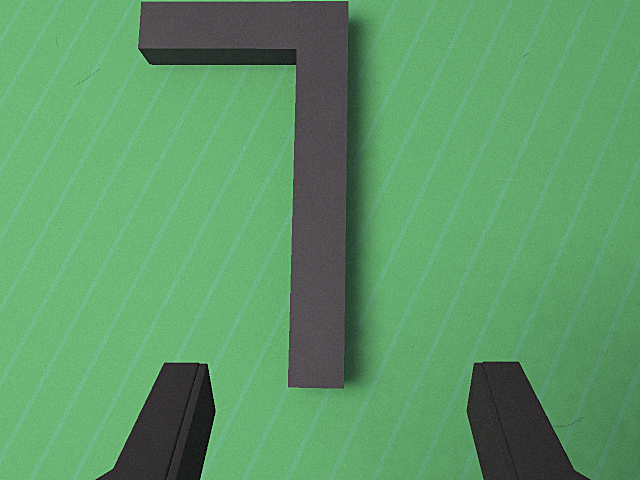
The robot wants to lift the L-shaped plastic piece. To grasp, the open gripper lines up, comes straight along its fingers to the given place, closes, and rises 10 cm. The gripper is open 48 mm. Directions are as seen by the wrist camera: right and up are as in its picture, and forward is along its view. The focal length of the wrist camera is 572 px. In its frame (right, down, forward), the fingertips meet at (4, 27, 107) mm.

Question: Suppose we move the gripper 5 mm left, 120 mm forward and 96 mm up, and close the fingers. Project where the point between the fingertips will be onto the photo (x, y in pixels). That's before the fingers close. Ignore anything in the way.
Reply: (315, 67)

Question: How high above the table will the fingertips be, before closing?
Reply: 27 mm

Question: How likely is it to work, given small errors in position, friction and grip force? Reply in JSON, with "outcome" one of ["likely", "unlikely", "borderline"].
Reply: {"outcome": "unlikely"}

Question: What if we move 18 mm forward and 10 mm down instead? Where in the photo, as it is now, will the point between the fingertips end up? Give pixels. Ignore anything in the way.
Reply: (337, 411)

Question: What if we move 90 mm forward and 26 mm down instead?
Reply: (330, 396)
